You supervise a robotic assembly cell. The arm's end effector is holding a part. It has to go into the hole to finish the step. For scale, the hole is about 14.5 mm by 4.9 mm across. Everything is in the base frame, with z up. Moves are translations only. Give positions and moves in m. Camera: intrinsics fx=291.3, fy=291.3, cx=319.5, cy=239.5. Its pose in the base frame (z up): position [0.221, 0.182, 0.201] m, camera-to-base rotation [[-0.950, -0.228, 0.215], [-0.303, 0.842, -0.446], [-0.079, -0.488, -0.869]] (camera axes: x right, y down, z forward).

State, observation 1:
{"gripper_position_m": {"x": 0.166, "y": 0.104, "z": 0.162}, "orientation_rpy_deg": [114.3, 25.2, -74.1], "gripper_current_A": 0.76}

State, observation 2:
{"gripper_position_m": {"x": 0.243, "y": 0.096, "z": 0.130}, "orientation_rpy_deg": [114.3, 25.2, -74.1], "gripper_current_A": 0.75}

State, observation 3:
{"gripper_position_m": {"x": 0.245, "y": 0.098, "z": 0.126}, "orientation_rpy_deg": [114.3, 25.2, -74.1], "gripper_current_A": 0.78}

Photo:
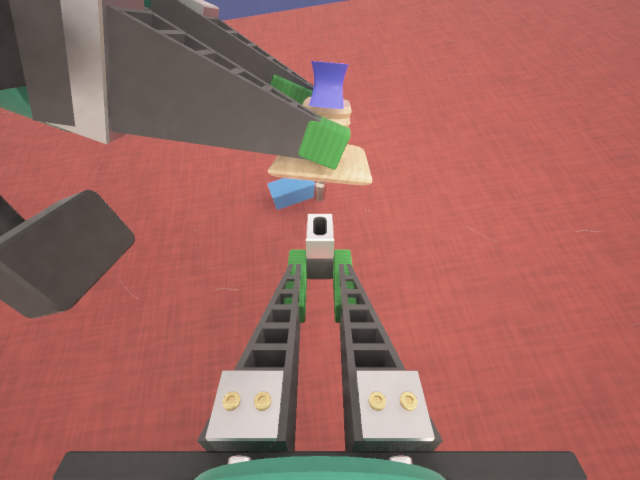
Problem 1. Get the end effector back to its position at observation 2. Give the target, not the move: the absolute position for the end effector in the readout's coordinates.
{"x": 0.243, "y": 0.096, "z": 0.130}

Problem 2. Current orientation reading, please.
[114.3, 25.2, -74.1]
